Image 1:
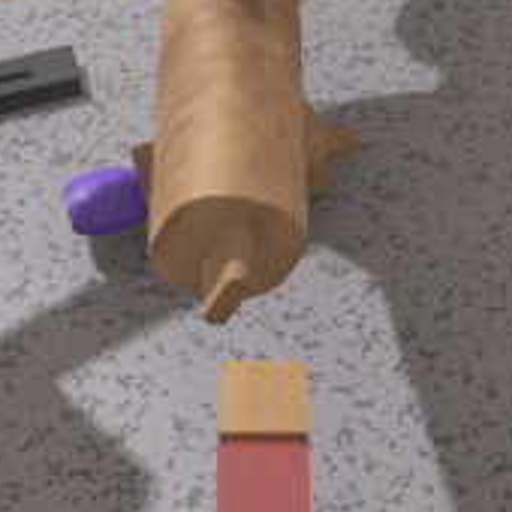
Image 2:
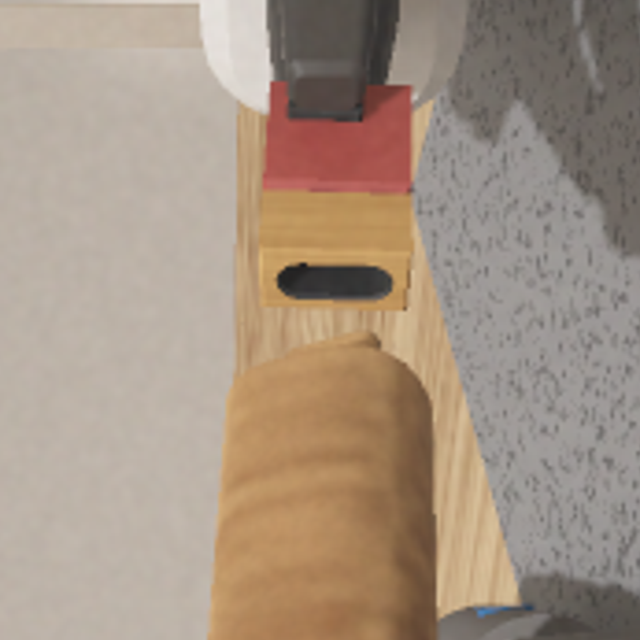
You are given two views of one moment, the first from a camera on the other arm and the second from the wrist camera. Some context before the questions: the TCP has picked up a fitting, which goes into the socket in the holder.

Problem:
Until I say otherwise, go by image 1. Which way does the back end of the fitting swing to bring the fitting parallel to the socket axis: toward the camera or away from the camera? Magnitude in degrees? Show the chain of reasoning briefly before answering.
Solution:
Tip at (226, 303)
30 mm back along its center line: (229, 99)
If it were straight, that would be at (231, 99)
The difference has a component of 0.4 px away from the camera
At about 6.22 px/mm, that's 0.4 / 6.22 = 0.1 mm
Its back end leans asin(0.1 / 30) = 0° that way
So: 0°
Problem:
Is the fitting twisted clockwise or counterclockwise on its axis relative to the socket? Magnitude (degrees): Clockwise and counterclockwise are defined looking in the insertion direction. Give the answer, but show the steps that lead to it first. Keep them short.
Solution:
Across its tip, its midline runs from (214, 300) to (239, 306)
Matched to the socket, that would run from (213, 303) to (240, 303)
So it's rolled about 25° counterclockwise
So: 25° counterclockwise
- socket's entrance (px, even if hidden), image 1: (263, 398)
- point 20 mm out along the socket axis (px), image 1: (263, 243)
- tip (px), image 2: (331, 349)
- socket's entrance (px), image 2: (334, 282)
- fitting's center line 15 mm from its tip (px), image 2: (327, 483)
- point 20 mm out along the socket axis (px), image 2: (329, 446)
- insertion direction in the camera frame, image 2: [0.03, -0.87, 0.50]
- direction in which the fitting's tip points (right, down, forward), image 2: [0.03, -0.86, 0.51]
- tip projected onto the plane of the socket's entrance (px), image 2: (334, 254)
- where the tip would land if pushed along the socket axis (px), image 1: (224, 397)
